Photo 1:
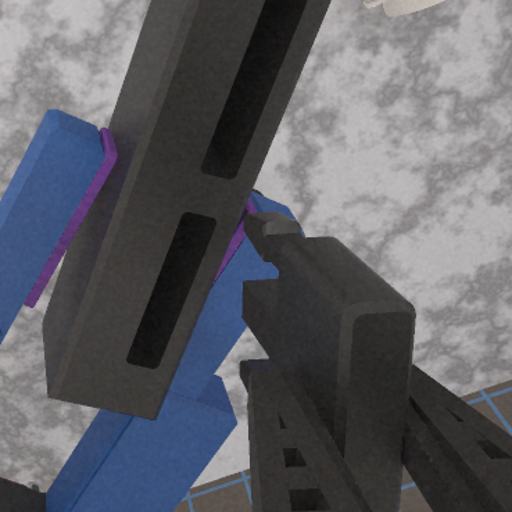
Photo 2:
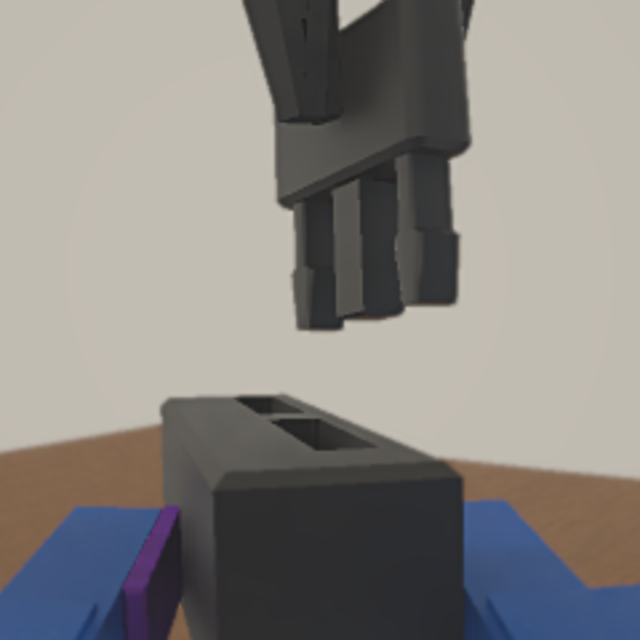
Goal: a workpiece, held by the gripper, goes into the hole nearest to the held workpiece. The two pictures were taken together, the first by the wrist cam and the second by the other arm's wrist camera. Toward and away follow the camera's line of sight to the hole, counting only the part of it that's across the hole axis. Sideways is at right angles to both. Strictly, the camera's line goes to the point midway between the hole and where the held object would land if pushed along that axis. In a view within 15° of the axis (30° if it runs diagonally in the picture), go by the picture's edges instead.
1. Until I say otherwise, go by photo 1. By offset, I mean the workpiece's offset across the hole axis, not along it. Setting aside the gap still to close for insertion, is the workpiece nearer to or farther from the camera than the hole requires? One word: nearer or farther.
nearer
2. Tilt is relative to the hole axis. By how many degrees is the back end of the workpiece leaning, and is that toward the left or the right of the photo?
5.2°, toward the right.
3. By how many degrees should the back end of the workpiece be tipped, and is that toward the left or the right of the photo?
5.2°, toward the left.
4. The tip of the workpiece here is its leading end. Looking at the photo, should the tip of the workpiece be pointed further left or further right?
It should be pointed further right.
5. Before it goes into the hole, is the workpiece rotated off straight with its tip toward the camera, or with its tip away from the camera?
It's rotated with its tip away from the camera.
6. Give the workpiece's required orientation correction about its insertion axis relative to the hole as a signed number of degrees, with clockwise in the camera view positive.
17.4°
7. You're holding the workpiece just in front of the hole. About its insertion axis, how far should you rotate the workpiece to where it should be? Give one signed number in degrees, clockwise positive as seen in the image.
+17.4°
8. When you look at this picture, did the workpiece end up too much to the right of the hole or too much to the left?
right
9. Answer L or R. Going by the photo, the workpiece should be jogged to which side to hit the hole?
L
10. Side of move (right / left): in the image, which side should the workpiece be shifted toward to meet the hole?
Left
